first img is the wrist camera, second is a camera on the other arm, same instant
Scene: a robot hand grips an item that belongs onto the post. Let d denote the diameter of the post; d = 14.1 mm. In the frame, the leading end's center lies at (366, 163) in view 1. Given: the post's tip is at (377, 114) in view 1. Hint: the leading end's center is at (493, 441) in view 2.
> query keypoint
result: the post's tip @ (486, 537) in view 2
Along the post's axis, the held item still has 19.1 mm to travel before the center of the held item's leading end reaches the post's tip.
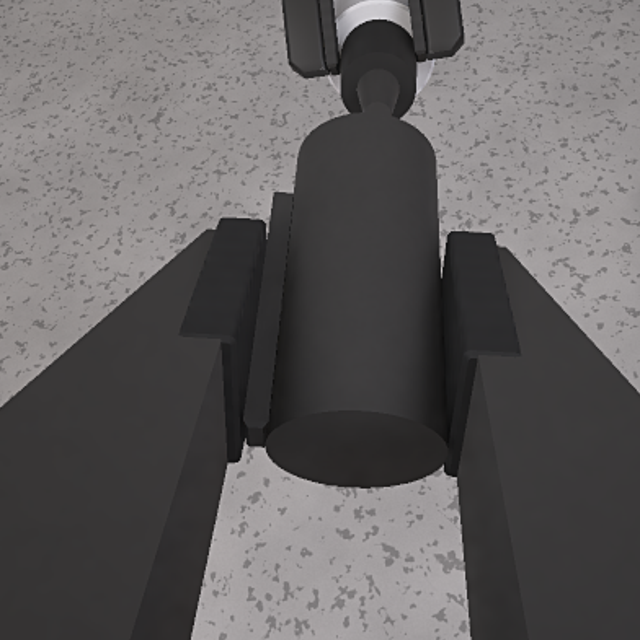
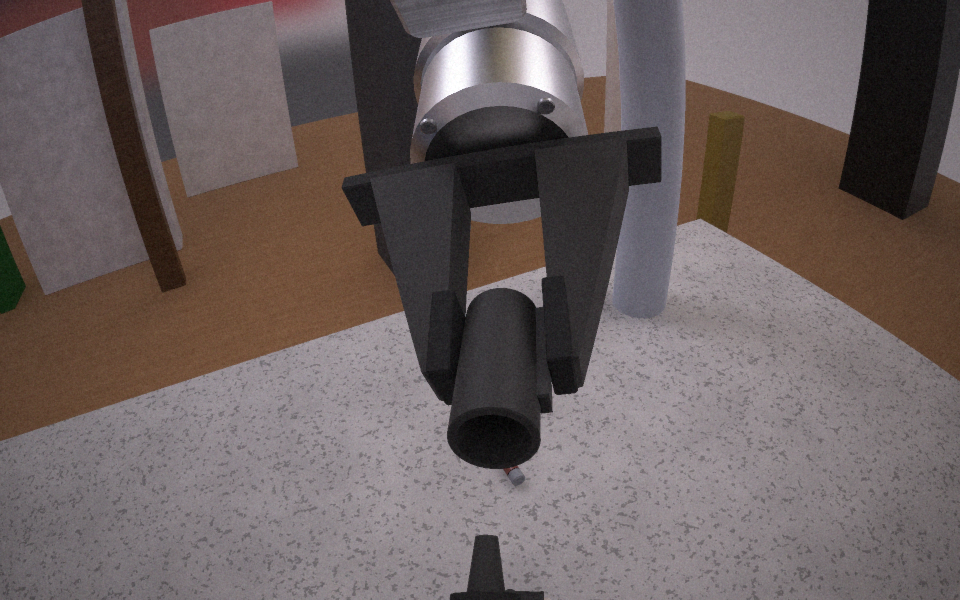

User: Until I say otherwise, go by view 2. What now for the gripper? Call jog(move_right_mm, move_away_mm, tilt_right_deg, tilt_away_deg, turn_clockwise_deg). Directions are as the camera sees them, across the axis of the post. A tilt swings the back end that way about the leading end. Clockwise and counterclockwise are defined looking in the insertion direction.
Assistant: jog(-1.2, 1.0, -3, -19, 0)
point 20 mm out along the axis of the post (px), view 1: (376, 172)
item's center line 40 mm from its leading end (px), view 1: (356, 442)
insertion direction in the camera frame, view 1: [0.04, -0.54, 0.84]
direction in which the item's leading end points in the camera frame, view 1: [0.04, -0.79, 0.61]
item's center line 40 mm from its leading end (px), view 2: (502, 321)
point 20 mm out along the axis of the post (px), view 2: (487, 438)
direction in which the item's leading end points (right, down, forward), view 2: [-0.07, 0.56, -0.83]
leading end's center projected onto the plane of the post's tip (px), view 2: (493, 536)
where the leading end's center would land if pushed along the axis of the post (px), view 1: (369, 109)
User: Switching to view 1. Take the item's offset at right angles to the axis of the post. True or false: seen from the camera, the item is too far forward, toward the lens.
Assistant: True
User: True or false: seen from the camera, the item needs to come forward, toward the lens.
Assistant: False
